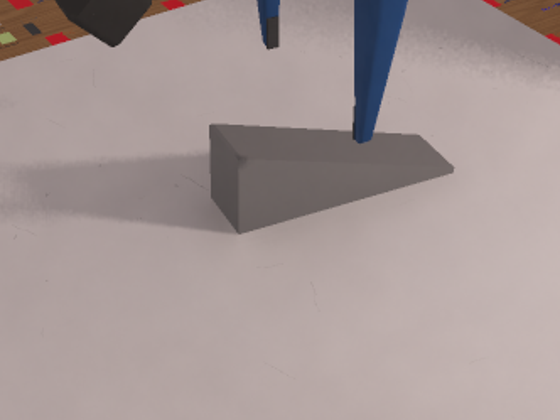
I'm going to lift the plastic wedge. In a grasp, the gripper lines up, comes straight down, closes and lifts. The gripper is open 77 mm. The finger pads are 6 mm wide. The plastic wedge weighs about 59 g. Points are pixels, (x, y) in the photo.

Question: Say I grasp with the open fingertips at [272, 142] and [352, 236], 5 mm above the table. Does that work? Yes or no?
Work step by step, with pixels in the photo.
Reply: Way in: clear.
The fingers overlap it by 22 mm from their tips.
Width at the pads: 29 mm
Once gripped, the pads press on it head-on.
Weight: about 59 g
Center of mass: [303, 169], 2 mm horizontally from the middle of where it's gripped
The pads can hold that.
Answer: Yes
